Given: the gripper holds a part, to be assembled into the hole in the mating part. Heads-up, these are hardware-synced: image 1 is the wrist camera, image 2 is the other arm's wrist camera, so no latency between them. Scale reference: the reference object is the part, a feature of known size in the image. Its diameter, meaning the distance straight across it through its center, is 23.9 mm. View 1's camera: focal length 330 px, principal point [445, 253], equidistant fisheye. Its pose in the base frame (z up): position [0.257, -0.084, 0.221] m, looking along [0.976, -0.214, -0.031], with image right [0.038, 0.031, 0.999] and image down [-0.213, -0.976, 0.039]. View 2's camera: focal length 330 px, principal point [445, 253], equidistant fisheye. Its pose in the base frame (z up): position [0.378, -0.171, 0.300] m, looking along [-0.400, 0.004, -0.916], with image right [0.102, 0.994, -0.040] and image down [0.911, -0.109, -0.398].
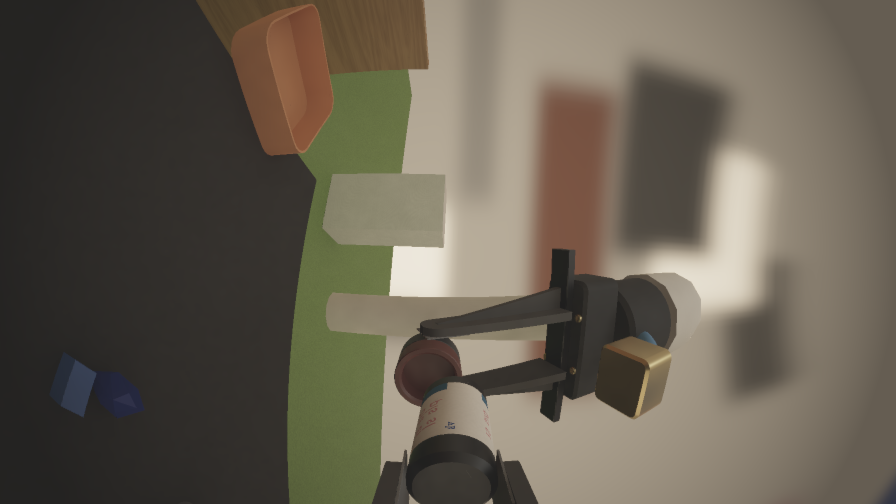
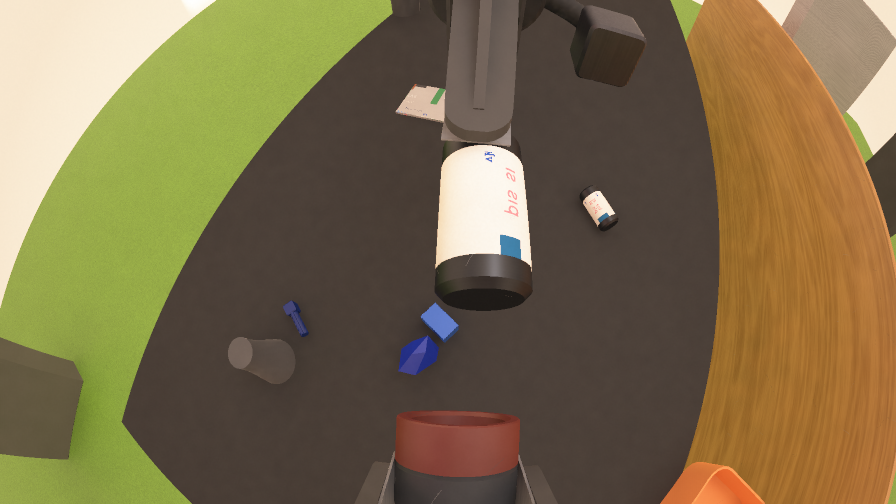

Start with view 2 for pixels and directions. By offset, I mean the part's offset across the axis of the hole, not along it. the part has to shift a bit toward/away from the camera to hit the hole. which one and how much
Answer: away, 10.8 mm
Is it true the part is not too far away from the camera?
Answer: Yes
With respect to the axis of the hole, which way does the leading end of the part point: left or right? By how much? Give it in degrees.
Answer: 0°
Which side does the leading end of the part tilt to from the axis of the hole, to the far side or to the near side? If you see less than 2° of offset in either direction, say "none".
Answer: Near side
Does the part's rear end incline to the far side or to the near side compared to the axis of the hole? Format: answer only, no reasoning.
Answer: Far side
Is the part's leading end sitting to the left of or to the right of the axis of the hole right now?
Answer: Right
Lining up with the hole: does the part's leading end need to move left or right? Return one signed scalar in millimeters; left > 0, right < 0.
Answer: 5.4
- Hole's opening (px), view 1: [428, 379]
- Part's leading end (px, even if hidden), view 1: [454, 401]
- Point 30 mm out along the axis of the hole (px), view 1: [425, 412]
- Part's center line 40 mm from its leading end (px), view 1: [452, 470]
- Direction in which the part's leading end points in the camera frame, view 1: [0.04, -0.07, 1.00]
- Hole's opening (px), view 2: [458, 417]
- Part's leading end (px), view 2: [483, 300]
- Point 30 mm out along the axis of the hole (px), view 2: [462, 306]
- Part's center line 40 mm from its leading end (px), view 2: [482, 168]
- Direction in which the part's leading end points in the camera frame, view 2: [-0.04, 0.91, -0.41]
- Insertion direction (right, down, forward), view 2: [-0.04, 0.93, -0.36]
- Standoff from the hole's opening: 29.3 mm
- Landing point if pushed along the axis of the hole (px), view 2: [480, 423]
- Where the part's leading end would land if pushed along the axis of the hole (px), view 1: [452, 370]
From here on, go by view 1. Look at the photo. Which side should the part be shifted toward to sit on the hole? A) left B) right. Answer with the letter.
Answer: A
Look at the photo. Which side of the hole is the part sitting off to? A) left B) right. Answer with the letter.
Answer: B
